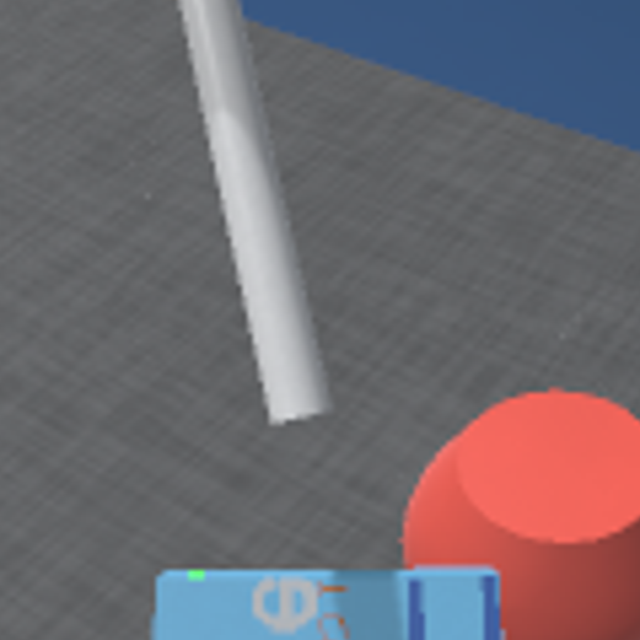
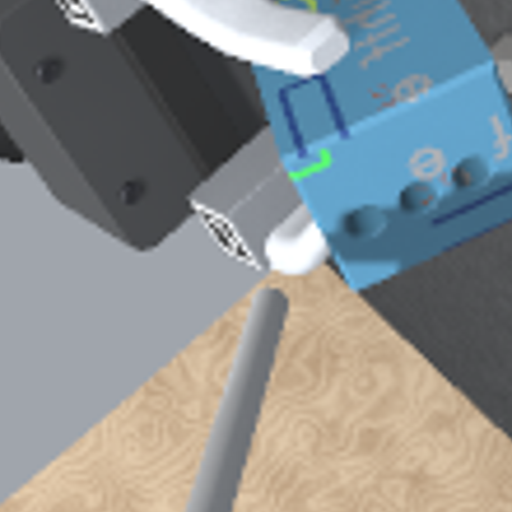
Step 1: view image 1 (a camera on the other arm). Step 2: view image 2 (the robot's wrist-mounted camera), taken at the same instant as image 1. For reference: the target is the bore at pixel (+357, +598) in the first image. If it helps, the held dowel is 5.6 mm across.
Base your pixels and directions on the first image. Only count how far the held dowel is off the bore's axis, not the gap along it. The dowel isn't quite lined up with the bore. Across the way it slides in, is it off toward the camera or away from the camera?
toward
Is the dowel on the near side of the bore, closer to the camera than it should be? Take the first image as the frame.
Yes
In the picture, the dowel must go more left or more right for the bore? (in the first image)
More right
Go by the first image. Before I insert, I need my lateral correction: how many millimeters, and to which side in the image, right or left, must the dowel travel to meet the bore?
5 mm, right
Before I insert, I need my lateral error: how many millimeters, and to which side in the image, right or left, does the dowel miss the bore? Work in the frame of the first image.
5 mm, left
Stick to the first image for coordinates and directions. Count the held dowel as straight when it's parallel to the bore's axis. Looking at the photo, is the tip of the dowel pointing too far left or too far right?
It's pointing too far right.
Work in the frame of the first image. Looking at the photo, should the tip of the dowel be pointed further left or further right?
It should be pointed further left.
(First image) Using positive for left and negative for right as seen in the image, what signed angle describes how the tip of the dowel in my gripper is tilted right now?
-13°
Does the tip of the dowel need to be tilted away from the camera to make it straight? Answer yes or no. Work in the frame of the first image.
no
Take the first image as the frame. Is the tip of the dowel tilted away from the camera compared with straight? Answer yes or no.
yes
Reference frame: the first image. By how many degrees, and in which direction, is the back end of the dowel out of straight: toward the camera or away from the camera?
15°, toward the camera
